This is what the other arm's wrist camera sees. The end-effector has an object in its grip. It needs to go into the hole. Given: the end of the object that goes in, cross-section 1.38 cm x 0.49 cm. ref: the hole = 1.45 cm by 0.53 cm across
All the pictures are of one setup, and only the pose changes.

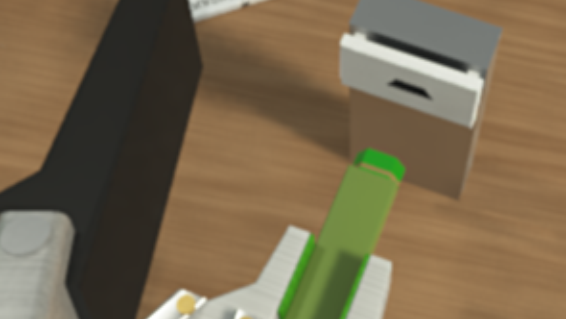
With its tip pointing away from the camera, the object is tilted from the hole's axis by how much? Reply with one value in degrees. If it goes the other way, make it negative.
0
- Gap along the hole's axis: 22 mm

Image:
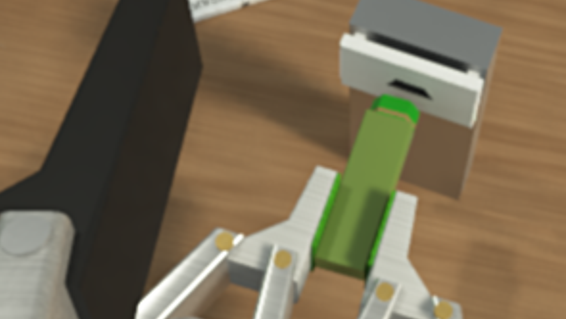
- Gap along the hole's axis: 3 mm

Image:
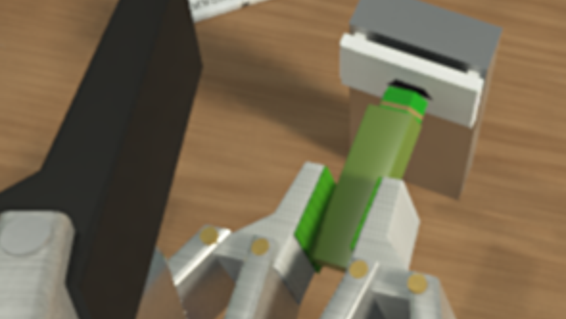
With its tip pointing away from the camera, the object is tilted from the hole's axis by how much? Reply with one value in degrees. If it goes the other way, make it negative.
-8
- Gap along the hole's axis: 3 mm

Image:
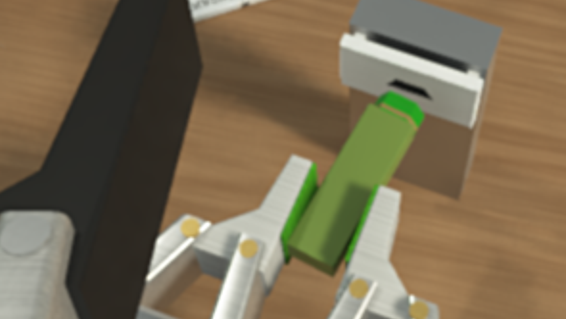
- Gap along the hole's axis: 7 mm

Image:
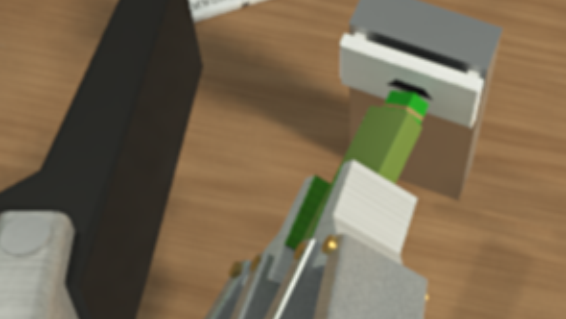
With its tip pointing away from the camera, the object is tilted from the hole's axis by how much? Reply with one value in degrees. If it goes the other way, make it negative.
-2
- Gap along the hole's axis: 2 mm

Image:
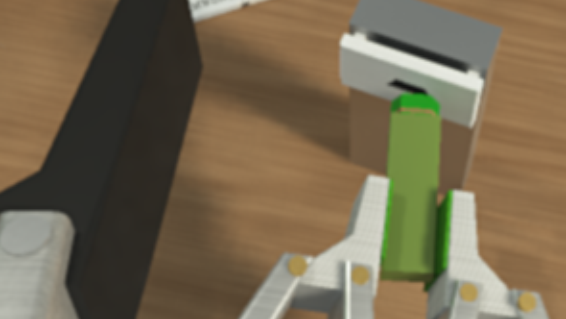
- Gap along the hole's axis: 3 mm

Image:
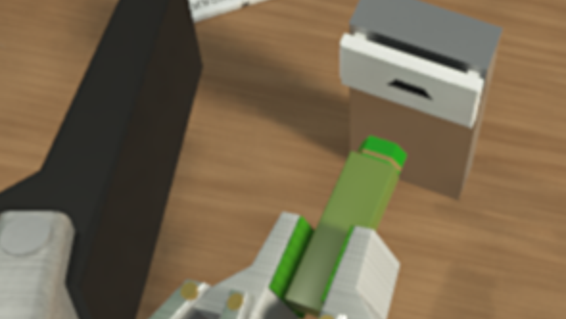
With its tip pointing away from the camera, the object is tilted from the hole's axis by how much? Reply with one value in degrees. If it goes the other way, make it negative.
-2
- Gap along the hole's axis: 13 mm

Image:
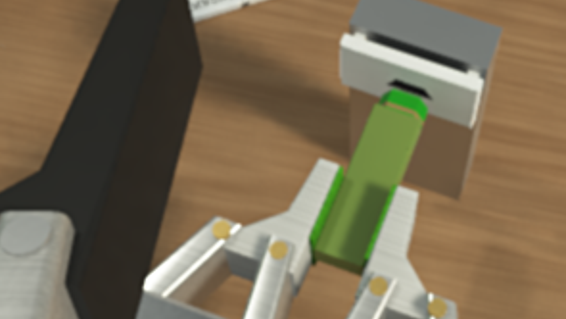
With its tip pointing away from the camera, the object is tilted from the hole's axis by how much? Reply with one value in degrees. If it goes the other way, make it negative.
0
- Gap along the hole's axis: 3 mm
